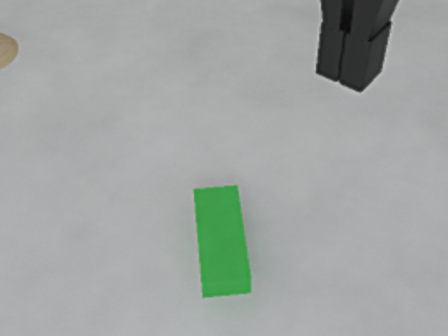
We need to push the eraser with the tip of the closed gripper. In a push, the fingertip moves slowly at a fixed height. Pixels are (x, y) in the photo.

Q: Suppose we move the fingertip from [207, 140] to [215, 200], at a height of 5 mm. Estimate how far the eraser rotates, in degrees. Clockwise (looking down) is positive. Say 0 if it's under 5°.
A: 0
